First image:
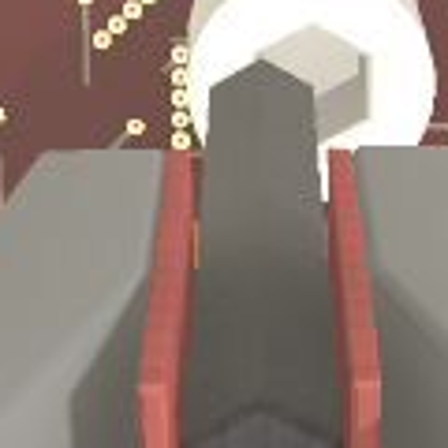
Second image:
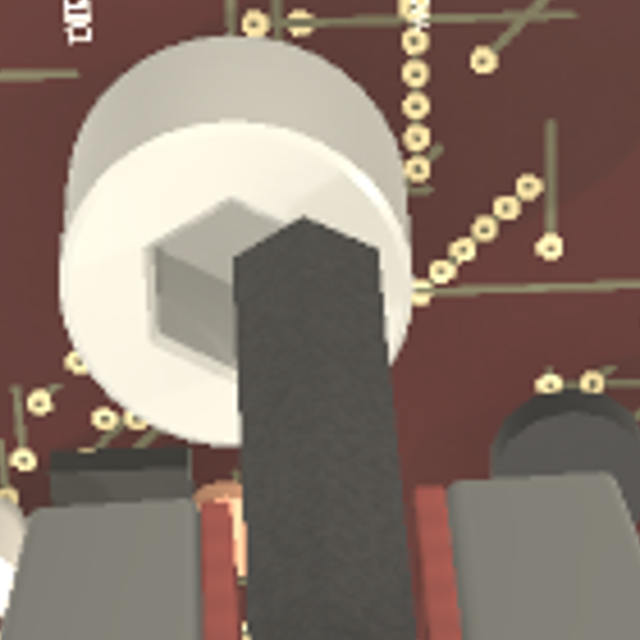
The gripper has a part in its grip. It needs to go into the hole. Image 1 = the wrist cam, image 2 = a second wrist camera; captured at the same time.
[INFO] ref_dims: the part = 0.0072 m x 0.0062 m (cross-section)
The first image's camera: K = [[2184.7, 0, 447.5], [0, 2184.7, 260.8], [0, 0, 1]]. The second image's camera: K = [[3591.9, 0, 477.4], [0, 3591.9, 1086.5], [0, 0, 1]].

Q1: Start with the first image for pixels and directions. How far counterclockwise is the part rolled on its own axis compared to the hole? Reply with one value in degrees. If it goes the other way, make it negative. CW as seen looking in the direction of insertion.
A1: 1

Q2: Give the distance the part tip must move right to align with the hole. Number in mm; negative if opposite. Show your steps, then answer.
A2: Tip at (261, 112), hole at (311, 90)
Gap along the axis ≈ 1.4 mm
Pushed straight in, it lands at (261, 104)
Its miss has a component of 51.5 px left
Scale that way ≈ 16.18 px/mm
Offset = 51.5 / 16.18 = 3.2 mm
So: 3.2

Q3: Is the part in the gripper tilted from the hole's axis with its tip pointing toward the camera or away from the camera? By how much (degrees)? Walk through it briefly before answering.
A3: If it were straight, the part would be seen about 21° from end-on
It's seen about 16° from end-on
Its back end leans 21 - 16 = 5° toward the camera, so its tip points away from the camera
So: Away, 5°

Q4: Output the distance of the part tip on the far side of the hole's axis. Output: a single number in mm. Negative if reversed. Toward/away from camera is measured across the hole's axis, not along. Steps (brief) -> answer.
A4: The first image: tip at (261, 112), hole at (311, 90)
The second image: tip at (307, 285), hole at (236, 293)
Let g be the gap along the axis, d the offset away from the first image's camera, and s the offset to the right in the first image
s ≈ -3.2 mm
In the first image it looks 1.0 mm out along the axis: 0.35 g + 0.94 d + 0.03 s = 1.0
In the second image it looks -0.4 mm out along the axis: 0.44 g - 0.89 d + 0.14 s = -0.4
Solving: g = 1.4 mm, d = 0.6 mm
So: 0.6
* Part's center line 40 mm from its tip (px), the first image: (262, 360)
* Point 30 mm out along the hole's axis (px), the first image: (337, 302)
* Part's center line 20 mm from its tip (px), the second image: (326, 554)
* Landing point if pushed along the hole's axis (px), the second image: (307, 270)

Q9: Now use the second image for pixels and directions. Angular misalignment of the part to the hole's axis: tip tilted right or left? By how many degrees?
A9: Left, 1°
